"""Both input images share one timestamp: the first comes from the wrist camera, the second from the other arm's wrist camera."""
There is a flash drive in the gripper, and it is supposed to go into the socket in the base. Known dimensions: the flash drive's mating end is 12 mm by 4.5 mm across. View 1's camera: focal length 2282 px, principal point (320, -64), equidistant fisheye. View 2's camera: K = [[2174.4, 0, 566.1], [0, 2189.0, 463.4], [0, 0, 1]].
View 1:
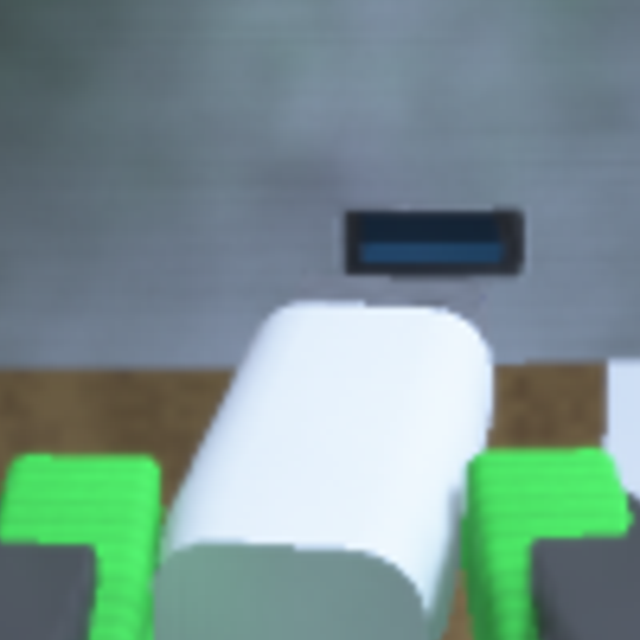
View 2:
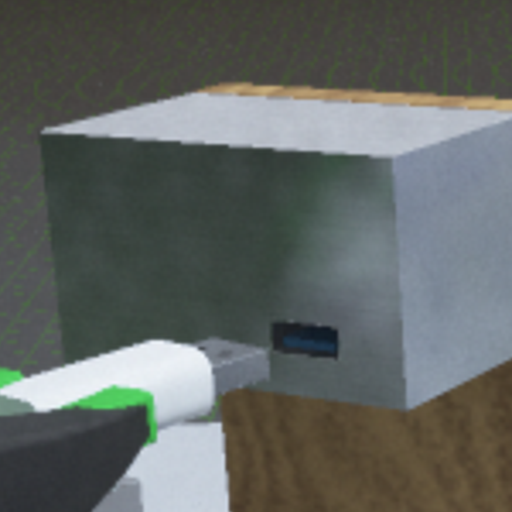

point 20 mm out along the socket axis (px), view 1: (451, 357)
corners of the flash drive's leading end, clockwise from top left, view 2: (212, 337), (269, 348), (271, 378), (215, 366)
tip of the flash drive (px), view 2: (241, 357)
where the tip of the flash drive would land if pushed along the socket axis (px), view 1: (388, 244)
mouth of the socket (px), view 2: (305, 340)
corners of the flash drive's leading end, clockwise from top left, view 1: (302, 271), (489, 279), (488, 344), (303, 336)
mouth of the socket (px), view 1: (433, 244)
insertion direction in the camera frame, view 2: [0.48, -0.29, 0.82]
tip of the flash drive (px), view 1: (395, 308)
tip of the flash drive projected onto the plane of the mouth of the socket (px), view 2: (289, 337)
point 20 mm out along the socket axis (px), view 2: (225, 374)
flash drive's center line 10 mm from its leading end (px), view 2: (191, 373)

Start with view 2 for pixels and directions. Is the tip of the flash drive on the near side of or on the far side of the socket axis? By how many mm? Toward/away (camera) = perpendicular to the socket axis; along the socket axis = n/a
far side, 2.7 mm

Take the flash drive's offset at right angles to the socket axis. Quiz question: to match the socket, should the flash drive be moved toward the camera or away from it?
Toward it

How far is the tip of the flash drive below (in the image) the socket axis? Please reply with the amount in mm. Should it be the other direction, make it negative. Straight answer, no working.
-1.3
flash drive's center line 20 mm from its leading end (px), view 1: (352, 438)

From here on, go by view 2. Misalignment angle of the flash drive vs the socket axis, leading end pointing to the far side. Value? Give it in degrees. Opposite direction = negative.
-8

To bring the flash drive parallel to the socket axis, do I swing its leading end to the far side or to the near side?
far side

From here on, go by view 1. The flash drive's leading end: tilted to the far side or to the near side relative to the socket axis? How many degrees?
far side, 1 deg
